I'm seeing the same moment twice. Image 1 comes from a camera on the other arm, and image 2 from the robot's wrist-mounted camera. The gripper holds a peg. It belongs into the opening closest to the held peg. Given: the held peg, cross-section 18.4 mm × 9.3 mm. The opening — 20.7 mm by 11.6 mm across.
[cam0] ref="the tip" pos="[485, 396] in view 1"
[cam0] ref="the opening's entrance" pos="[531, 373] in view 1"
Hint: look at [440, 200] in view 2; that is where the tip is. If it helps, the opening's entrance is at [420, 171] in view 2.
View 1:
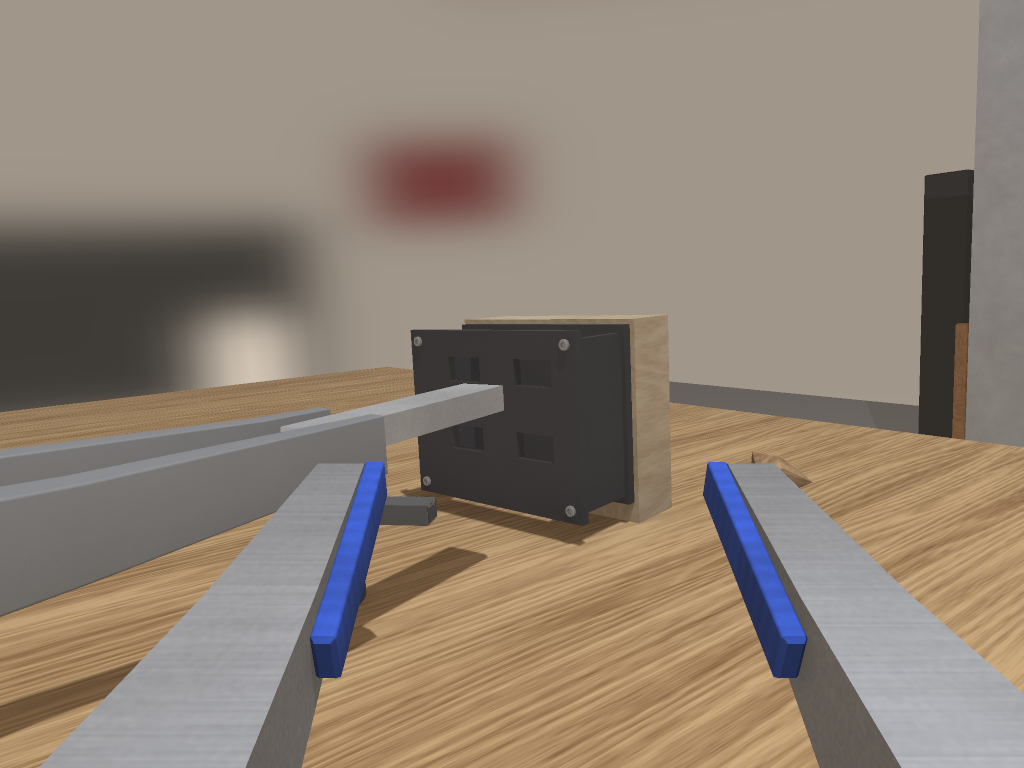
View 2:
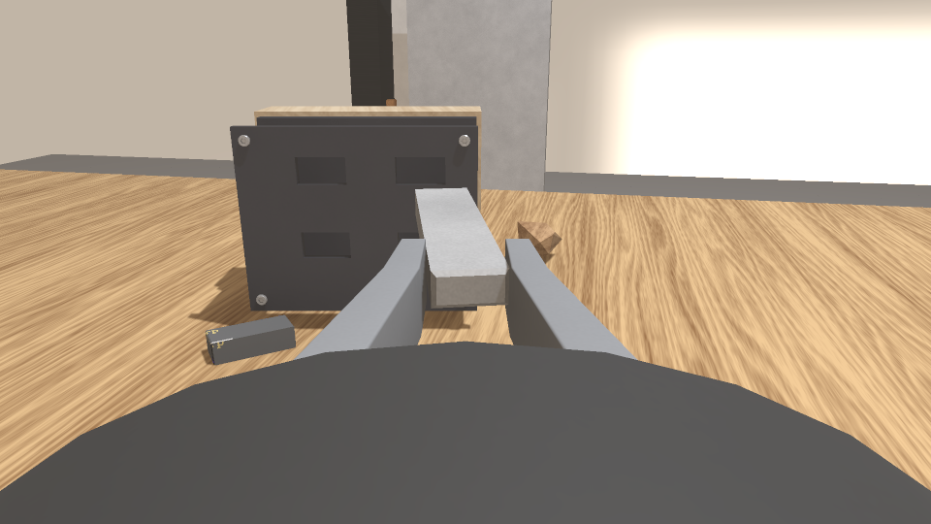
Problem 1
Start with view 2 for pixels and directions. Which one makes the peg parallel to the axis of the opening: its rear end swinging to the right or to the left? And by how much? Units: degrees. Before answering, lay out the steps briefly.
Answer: Tip at [440, 200]
50 mm back along its center line: [454, 242]
If it were straight, that would be at [434, 240]
The difference has a component of 20.4 px to the right
At about 3.52 px/mm, that's 20.4 / 3.52 = 5.8 mm
Its rear end leans asin(5.8 / 50) = 7° that way, so its tip points to the left
Answer: Left, 7 deg

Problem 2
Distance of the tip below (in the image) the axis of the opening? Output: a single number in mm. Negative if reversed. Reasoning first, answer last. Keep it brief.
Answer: Tip at [440, 200], opening at [420, 171]
Gap along the axis ≈ 38.7 mm
Pushed straight in, it lands at [444, 179]
Its miss has a component of 8.3 px toward the bottom of the picture
Scale that way ≈ 2.39 px/mm
Offset = 8.3 / 2.39 = 3.5 mm
Answer: 3.5

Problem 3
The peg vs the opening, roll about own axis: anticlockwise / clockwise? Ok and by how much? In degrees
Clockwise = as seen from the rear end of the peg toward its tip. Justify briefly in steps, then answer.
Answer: Across its tip, its midline runs from [418, 201] to [463, 199]
Matched to the opening, that would run from [418, 201] to [463, 199]
So it's rolled about 0°
Answer: 0 deg
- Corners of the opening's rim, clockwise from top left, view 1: [512, 359], [550, 360], [551, 388], [514, 385]
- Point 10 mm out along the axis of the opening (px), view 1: [516, 376]
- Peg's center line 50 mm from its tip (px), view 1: [391, 421]
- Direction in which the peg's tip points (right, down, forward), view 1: [0.58, -0.15, 0.80]
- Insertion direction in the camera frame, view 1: [0.67, -0.13, 0.73]
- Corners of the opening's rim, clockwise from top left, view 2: [394, 157], [445, 157], [445, 184], [395, 184]
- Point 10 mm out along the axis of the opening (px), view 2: [418, 175]
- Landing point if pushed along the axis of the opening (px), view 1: [550, 382]
